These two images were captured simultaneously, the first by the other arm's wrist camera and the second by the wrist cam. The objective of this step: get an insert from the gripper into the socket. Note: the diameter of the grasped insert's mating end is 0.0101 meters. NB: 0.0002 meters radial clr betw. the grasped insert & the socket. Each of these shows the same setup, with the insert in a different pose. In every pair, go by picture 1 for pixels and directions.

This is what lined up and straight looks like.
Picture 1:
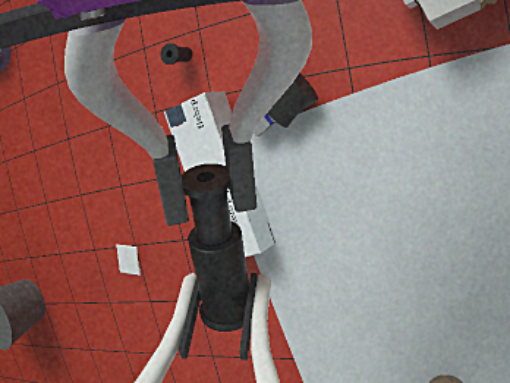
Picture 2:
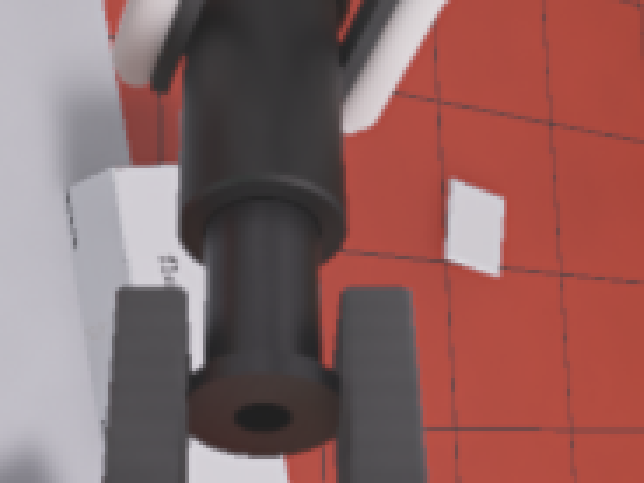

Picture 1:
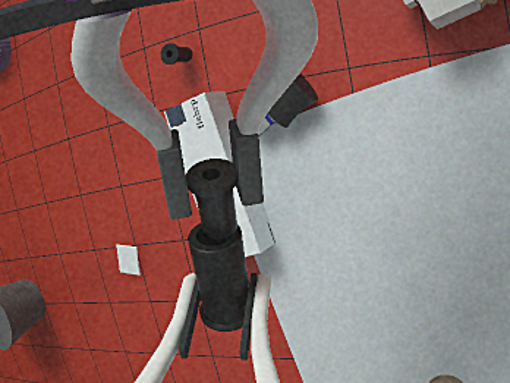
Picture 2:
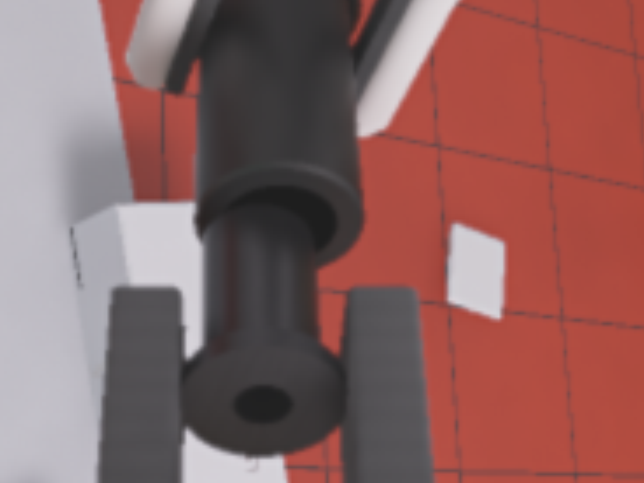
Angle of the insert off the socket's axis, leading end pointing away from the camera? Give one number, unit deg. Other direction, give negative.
7
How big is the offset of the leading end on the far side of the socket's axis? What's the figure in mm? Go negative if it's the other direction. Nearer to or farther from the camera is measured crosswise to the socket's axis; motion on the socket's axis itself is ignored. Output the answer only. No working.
1.9

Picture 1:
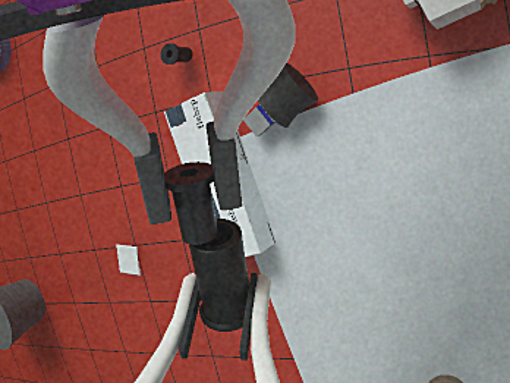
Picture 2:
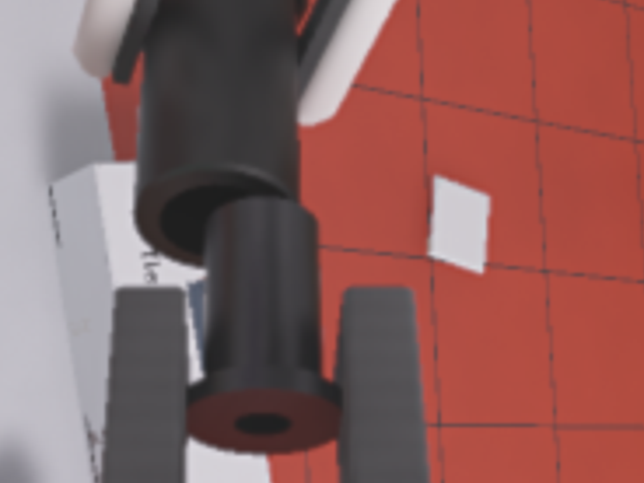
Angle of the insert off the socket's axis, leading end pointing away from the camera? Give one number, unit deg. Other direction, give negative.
-7
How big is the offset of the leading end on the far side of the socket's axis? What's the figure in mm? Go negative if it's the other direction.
-1.9
